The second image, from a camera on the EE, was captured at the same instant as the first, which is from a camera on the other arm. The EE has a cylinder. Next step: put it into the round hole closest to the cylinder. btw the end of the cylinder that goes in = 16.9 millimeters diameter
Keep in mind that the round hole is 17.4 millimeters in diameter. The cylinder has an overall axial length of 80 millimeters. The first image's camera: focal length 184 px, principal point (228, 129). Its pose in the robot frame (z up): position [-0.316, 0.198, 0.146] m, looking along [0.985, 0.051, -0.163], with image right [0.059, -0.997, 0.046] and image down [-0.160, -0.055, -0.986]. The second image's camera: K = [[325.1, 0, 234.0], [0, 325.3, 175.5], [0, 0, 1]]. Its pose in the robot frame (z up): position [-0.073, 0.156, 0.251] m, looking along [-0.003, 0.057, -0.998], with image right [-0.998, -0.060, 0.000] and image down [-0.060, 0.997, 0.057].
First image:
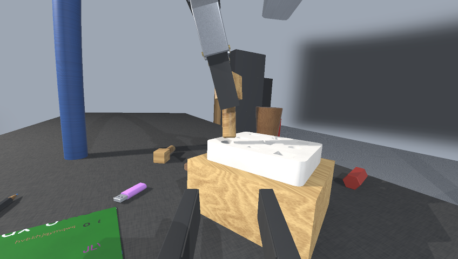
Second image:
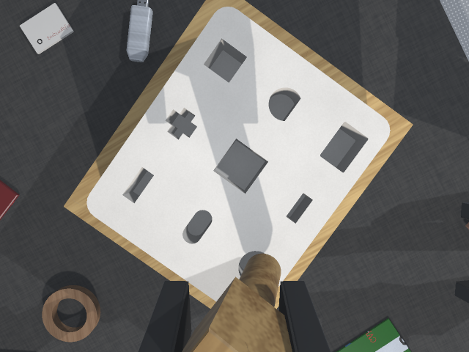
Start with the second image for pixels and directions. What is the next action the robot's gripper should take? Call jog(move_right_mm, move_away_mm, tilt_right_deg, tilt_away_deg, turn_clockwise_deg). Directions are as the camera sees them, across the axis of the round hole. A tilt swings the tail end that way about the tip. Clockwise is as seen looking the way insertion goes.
jog(-3.7, 0.8, 13, -1, 0)

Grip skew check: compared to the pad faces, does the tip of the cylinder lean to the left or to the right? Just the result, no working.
Right

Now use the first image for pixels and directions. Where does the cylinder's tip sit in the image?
(229, 137)

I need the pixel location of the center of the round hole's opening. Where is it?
(227, 142)

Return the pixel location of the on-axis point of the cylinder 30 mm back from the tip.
(228, 114)

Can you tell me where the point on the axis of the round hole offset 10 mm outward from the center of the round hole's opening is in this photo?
(228, 134)

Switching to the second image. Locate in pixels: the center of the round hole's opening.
(255, 268)

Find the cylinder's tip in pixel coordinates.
(263, 269)

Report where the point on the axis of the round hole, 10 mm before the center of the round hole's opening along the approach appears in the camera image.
(257, 275)

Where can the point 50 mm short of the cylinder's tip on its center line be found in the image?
(243, 328)

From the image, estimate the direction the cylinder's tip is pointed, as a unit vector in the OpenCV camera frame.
[0.22, -0.11, 0.97]

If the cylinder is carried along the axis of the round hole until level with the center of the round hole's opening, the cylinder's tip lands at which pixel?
(262, 264)

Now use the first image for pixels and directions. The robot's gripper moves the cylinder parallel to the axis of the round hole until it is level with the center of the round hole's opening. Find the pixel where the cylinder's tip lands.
(229, 142)
